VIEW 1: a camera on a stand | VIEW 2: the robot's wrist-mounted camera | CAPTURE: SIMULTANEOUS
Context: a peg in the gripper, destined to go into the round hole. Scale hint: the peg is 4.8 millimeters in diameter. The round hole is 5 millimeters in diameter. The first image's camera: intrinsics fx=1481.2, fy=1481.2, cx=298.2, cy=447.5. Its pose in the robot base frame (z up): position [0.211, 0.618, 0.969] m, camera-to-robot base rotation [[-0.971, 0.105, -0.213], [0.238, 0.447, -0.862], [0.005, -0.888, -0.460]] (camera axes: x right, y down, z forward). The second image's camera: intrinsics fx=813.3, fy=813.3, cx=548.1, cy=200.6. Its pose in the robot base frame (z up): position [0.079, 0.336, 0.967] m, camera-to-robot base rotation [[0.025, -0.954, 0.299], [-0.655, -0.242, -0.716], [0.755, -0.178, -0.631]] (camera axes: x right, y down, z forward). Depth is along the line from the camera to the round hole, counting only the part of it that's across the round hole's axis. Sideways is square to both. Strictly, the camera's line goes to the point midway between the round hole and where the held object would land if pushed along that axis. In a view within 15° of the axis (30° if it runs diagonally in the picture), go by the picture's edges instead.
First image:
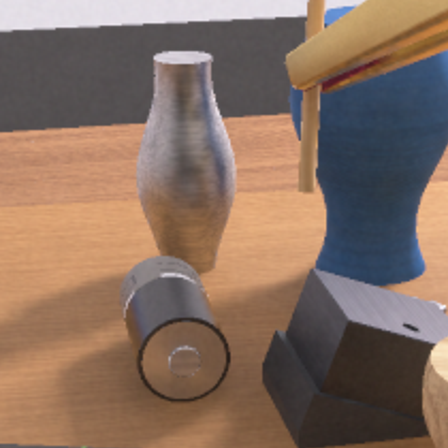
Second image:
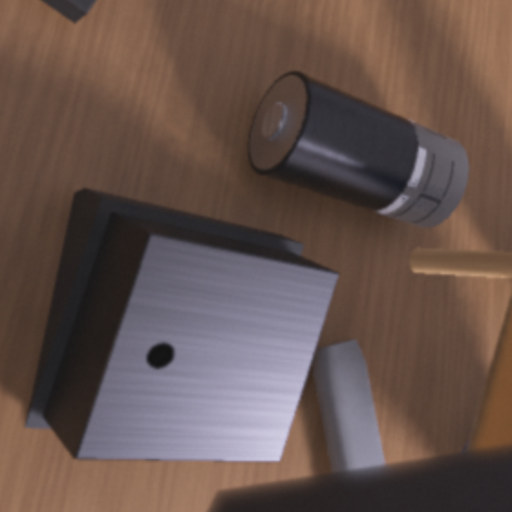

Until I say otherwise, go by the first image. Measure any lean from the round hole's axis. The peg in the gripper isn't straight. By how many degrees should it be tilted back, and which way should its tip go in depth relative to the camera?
10°, tip away from the camera

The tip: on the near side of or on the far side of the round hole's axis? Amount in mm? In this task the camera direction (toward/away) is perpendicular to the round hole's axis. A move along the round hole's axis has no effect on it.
far side, 20.7 mm

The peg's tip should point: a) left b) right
a

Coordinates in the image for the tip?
(306, 192)

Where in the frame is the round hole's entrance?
(411, 327)

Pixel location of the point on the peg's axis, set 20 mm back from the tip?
(310, 118)

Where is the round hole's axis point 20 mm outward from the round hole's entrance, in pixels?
(439, 259)

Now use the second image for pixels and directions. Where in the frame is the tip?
(416, 260)

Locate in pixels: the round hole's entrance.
(160, 355)

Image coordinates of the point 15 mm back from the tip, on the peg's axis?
(482, 263)

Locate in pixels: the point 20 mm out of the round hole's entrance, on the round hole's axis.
(205, 392)

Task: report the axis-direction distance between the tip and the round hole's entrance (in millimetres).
19.0 mm

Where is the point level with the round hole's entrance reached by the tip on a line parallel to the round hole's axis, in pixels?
(364, 240)

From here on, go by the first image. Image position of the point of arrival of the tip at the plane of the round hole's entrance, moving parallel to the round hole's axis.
(282, 255)

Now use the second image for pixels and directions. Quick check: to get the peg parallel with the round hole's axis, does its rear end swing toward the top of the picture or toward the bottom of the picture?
down

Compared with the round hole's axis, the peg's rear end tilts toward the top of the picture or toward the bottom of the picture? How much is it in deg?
up, 17 degrees
